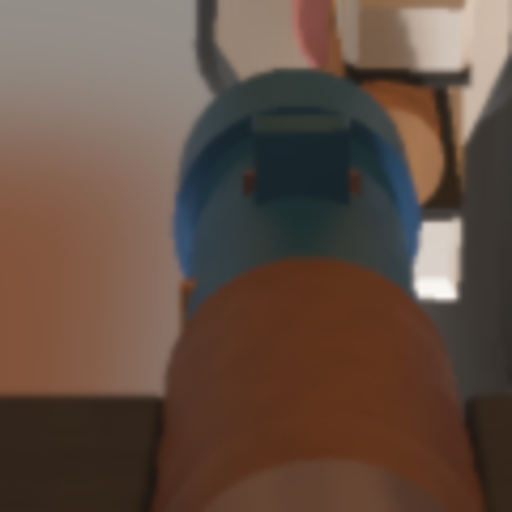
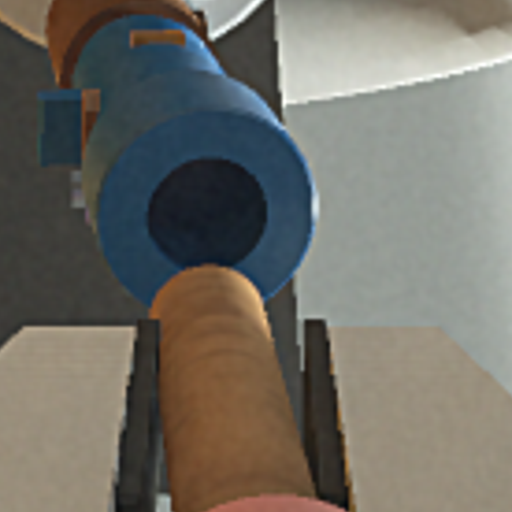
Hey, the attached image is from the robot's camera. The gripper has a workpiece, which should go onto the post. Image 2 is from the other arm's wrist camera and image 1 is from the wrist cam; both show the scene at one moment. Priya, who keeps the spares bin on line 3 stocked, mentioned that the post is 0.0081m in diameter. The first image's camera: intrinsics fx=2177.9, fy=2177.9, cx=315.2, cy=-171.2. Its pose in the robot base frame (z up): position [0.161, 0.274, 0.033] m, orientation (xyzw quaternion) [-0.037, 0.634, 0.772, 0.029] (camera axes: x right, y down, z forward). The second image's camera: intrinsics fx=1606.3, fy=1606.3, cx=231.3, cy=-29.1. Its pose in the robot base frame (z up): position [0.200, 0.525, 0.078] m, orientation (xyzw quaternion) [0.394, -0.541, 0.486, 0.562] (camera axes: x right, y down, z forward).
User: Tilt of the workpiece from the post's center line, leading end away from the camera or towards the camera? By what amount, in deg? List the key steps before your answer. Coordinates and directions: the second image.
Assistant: Leading end at [207, 216]
50 mm back along its center line: [126, 49]
If it were straight, that would be at [165, 35]
The difference has a component of 5.6 px away from the camera
At about 9.54 px/mm, that's 5.6 / 9.54 = 0.6 mm
Its back end leans asin(0.6 / 50) = 1° that way, so its leading end points towards the camera
Answer: towards, 1 degree

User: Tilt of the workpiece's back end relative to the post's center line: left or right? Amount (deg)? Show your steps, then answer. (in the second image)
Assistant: Leading end at [207, 216]
50 mm back along its center line: [126, 49]
If it were straight, that would be at [165, 35]
The difference has a component of 40.9 px left
At about 9.91 px/mm, that's 40.9 / 9.91 = 4.1 mm
Its back end leans asin(4.1 / 50) = 5° that way, so its leading end points right
Answer: left, 5 degrees

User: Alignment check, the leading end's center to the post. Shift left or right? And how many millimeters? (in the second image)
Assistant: left, 1.6 mm

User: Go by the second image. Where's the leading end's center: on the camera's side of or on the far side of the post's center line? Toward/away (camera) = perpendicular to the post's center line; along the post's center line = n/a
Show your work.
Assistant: The second image: leading end at [207, 216], post at [206, 319]
The first image: leading end at [294, 179], post at [386, 162]
Let g be the gap along the axis, d the offset away from the second image's camera, and s the offset to the right in the second image
s ≈ 1.6 mm
In the second image it looks 7.0 mm out along the axis: 0.43 g - 0.9 d + 0.01 s = 7.0
In the first image it looks 0.6 mm out along the axis: 0.36 g + 0.29 d + 0.89 s = 0.6
Solving: g = 2.9 mm, d = -6.4 mm
Answer: camera's side
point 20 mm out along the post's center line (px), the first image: [396, 279]
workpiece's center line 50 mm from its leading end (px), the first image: [315, 495]
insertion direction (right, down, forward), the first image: [0.00, -0.21, 0.98]
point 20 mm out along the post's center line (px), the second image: [186, 215]
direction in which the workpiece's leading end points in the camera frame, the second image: [0.18, 0.19, -0.97]
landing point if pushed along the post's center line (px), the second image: [211, 231]
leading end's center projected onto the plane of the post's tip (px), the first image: [294, 164]
